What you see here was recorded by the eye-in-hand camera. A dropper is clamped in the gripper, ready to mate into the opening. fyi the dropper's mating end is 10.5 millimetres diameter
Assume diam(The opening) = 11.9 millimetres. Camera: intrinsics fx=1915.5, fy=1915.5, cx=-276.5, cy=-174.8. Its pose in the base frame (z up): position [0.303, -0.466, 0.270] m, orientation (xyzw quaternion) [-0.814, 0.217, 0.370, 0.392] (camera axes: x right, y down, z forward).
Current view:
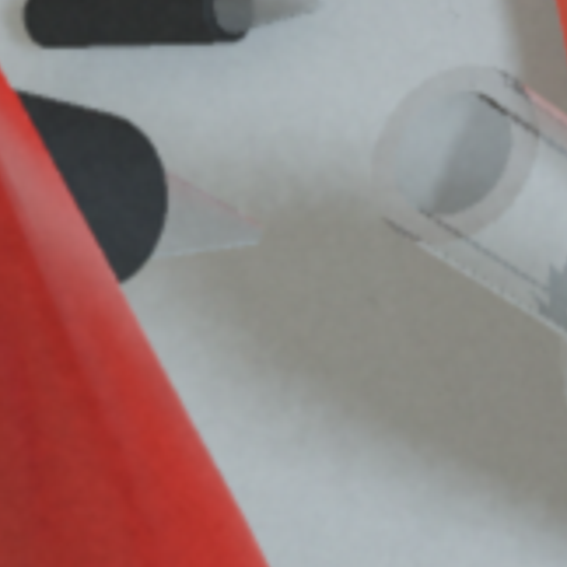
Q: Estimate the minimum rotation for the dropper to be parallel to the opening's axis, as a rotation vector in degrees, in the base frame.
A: [-18, 1, 0]

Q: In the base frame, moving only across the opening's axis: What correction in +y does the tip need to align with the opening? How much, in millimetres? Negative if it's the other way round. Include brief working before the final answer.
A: Move down in the image ≈ -15.5 mm, along [-0.88, -0.47, 0.00]
Move away from the camera ≈ -9.0 mm, along [-0.47, 0.88, 0.00]
y: -15.5 × -0.47 + -9.0 × 0.88 = -0.6 mm
=> -0.6

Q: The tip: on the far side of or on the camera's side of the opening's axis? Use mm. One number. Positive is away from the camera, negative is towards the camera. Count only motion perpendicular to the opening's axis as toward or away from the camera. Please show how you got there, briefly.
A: Tip at [253, 232], opening at [451, 152]
Gap along the axis ≈ 5.8 mm
Pushed straight in, it lands at [294, 257]
Its miss has a component of 77.3 px away from the camera
Scale that way ≈ 8.61 px/mm
Offset = 77.3 / 8.61 = 9.0 mm
=> 9.0

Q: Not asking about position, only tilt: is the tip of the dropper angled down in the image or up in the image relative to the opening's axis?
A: up

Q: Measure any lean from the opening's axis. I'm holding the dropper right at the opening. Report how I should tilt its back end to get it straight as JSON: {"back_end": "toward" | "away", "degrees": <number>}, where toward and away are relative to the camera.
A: {"back_end": "away", "degrees": 16}

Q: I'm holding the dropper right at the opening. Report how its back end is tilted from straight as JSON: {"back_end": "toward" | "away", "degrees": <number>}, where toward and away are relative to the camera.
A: {"back_end": "toward", "degrees": 16}

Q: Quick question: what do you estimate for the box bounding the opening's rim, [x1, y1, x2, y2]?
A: [394, 90, 512, 215]

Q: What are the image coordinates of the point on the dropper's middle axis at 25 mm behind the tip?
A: [86, 199]

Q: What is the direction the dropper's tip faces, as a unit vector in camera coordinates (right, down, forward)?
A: [0.73, 0.25, 0.64]
